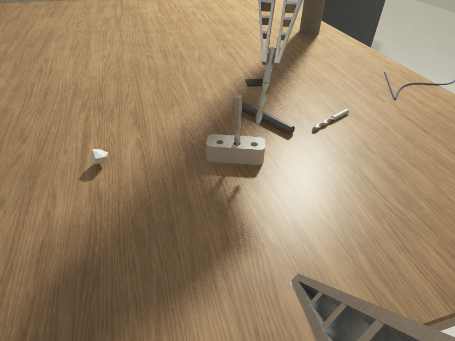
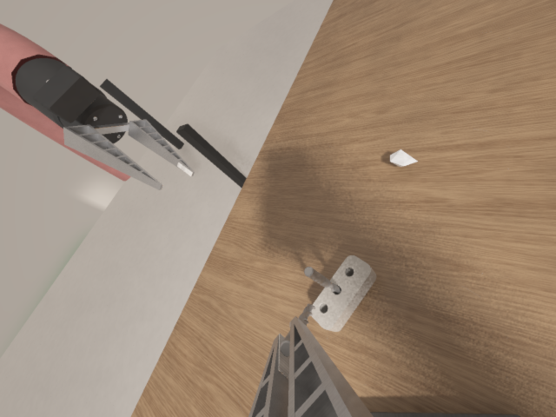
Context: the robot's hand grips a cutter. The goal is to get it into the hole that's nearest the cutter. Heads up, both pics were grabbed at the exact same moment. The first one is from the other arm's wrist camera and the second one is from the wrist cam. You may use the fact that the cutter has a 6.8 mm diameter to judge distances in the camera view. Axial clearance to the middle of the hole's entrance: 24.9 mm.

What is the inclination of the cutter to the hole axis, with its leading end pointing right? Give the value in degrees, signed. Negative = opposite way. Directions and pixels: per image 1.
-7

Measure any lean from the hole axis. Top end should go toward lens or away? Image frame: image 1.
toward

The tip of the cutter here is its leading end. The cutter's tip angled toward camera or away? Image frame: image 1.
toward

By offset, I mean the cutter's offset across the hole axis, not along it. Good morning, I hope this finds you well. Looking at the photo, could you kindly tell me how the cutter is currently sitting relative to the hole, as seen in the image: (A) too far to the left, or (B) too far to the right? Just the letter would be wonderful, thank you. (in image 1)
B
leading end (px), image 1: x=257, y=123
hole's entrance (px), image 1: x=254, y=144
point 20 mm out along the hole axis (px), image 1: x=255, y=128
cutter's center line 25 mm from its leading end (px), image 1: x=262, y=99
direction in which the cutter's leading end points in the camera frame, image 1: [-0.18, 0.95, 0.26]
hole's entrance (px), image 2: x=323, y=308
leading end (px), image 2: x=311, y=306
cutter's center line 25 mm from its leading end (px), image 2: x=305, y=316
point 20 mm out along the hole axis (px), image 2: x=313, y=303
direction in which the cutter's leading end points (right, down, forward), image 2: [0.29, 0.16, 0.94]
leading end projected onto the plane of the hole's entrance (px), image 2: x=323, y=311
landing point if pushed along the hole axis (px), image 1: x=255, y=143
